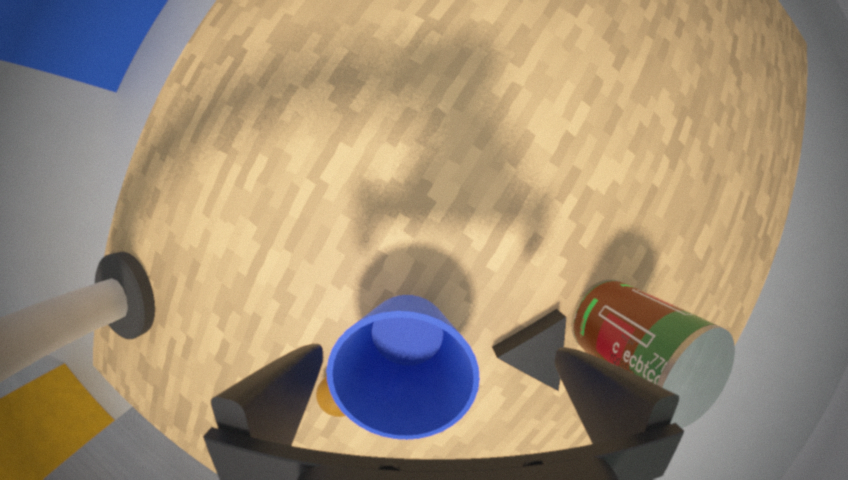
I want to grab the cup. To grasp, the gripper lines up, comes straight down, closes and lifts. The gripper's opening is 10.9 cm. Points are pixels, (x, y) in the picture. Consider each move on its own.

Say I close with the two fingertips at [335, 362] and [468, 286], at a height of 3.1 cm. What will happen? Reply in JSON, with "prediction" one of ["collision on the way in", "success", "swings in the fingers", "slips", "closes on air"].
{"prediction": "success"}

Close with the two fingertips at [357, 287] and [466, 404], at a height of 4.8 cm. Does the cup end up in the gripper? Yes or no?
Yes

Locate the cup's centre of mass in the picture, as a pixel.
[405, 351]

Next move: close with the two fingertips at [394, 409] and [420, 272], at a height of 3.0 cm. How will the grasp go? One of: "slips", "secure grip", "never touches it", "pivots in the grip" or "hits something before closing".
secure grip

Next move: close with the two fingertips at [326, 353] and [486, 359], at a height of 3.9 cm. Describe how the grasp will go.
It's held firmly, and lifts cleanly.

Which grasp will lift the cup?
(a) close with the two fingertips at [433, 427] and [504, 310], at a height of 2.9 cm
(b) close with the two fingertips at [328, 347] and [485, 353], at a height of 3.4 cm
(b)

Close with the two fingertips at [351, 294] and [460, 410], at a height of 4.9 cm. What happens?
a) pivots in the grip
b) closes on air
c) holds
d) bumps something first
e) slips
c
